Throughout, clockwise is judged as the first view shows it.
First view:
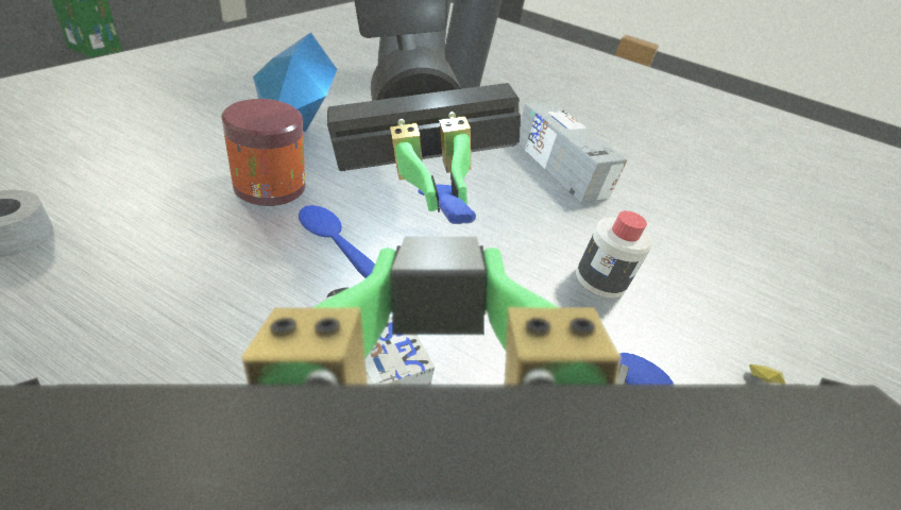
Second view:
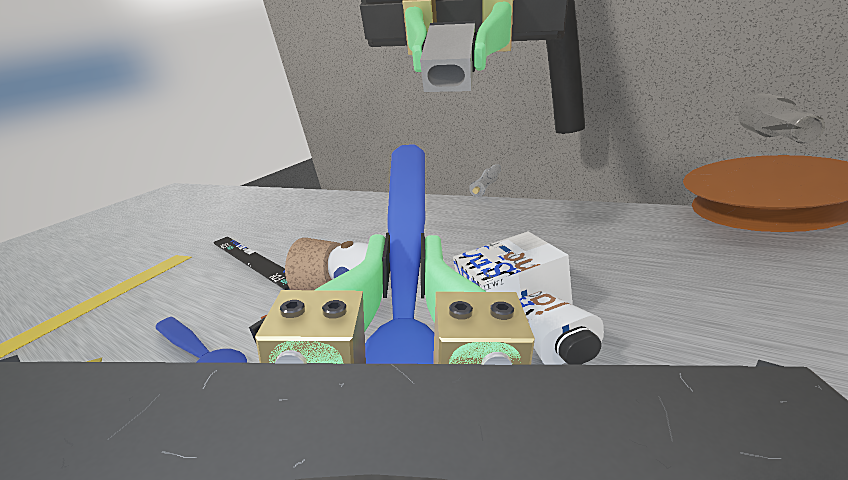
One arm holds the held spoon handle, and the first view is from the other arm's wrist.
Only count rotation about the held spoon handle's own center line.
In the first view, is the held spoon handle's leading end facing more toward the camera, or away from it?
toward
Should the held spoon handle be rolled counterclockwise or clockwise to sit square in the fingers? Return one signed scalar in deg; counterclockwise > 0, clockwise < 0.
5.4
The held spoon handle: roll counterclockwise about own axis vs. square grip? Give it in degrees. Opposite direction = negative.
-5.4
